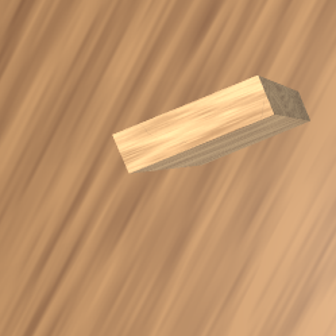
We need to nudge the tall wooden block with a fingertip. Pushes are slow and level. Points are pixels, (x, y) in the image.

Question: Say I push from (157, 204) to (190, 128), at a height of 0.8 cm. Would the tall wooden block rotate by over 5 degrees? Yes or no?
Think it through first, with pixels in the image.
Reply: In the image, it goes mostly up.
The center of mass is at (225, 126). Projected to the push's height, it's at (245, 128).
The push's line passes left of the center of mass.
Pushing up, left of the center of mass, turns it clockwise.
Answer: Yes
